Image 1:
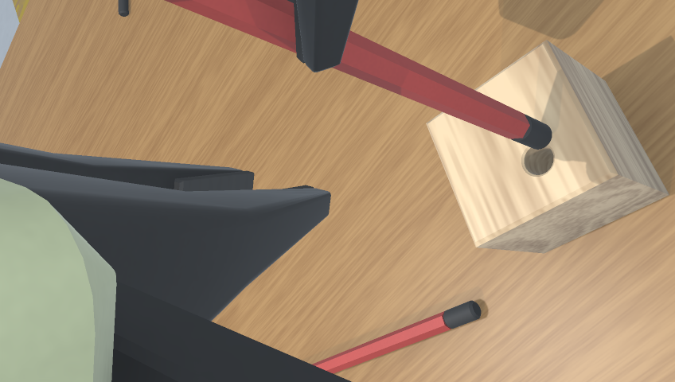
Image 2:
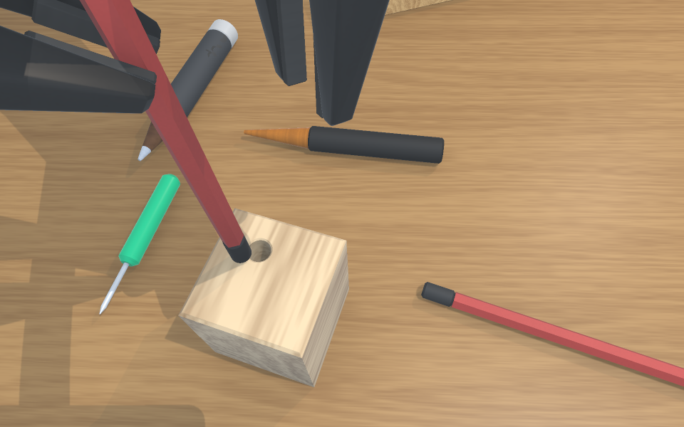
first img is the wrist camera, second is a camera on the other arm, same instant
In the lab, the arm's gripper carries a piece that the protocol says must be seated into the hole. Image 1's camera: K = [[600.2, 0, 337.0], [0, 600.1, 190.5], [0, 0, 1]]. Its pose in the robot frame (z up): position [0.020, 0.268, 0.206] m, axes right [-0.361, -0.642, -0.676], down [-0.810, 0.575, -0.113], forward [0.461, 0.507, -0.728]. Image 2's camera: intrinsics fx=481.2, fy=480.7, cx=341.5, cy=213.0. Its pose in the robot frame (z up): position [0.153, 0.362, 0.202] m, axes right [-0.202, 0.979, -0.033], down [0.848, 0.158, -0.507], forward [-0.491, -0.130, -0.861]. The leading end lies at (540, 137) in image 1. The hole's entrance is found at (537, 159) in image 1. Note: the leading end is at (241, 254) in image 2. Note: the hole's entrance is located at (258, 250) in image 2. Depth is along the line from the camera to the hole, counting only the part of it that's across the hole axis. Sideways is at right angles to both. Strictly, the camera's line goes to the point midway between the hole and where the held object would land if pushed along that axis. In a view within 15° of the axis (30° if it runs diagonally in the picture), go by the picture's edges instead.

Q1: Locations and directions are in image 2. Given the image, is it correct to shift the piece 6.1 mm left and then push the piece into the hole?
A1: No. That move goes the wrong way. Move the piece 6.1 mm right. Then slide it straight in.
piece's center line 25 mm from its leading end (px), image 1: (494, 116)
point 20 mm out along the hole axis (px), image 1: (504, 147)
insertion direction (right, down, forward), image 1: [0.68, 0.11, 0.73]
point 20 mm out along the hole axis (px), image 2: (247, 223)
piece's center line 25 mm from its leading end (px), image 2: (224, 222)
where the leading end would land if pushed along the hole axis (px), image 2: (243, 257)
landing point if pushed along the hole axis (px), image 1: (544, 138)
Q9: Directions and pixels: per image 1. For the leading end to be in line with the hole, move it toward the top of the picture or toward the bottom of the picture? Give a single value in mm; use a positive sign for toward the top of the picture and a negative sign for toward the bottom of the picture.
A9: -6.0
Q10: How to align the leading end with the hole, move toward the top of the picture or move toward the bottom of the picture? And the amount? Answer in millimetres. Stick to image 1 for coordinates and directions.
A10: 6.0 mm down
